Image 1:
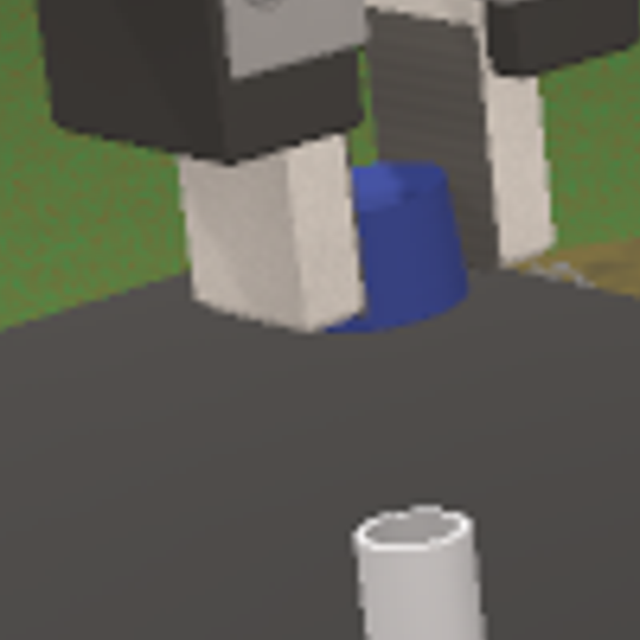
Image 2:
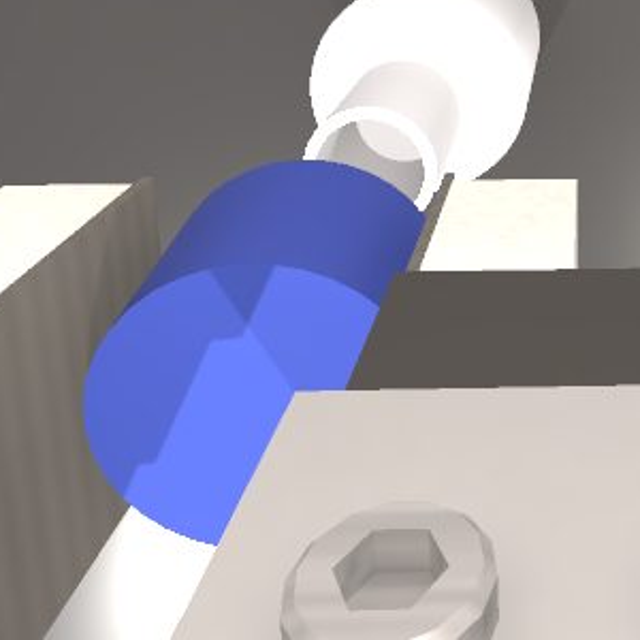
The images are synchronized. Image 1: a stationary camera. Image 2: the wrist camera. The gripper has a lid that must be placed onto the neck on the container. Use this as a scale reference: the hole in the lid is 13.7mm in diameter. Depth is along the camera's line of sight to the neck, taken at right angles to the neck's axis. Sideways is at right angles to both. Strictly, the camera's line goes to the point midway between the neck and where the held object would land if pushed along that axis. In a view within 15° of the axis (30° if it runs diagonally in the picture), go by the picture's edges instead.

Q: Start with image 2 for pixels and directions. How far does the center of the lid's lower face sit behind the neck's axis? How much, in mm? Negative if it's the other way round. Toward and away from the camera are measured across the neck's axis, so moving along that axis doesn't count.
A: -4.0

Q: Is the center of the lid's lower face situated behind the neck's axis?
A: No

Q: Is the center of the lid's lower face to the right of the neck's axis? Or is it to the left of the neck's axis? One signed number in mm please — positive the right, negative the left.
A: 0.5

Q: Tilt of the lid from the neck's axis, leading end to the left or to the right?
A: Left

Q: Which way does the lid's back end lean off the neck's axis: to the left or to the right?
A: Right
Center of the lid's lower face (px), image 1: [387, 305]
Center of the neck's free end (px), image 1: [413, 528]
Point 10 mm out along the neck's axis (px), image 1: [403, 442]
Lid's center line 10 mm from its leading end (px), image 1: [368, 215]
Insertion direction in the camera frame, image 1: [0.04, 0.93, 0.37]
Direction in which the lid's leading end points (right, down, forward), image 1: [0.13, 0.91, 0.39]
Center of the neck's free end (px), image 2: [369, 171]
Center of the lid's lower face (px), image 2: [312, 280]
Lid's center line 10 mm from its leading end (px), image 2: [274, 377]
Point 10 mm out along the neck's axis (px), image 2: [342, 216]
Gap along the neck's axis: 26.8 mm
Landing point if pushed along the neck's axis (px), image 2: [395, 140]
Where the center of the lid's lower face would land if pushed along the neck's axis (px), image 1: [414, 541]
